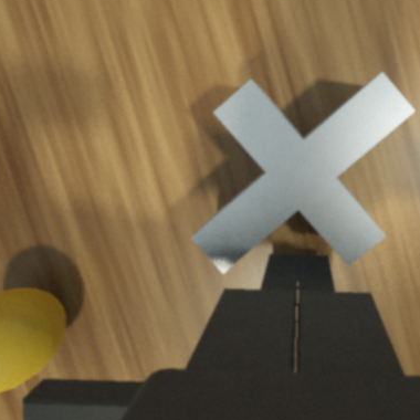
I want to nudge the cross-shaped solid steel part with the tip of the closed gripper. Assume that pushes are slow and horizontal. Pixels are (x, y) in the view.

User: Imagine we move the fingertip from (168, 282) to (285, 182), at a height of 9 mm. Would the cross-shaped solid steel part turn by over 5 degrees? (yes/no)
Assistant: no
